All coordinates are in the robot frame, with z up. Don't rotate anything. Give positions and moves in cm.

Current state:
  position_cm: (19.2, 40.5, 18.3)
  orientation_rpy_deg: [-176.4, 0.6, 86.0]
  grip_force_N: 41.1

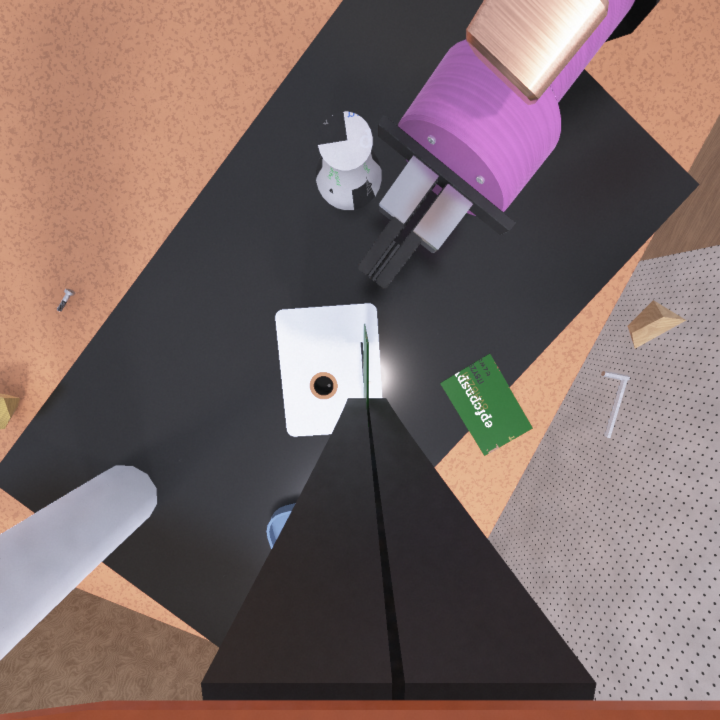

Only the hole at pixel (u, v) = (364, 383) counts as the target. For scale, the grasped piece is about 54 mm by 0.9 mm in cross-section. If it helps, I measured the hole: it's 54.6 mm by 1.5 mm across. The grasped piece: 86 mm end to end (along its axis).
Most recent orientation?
[-176.4, 0.6, 86.0]
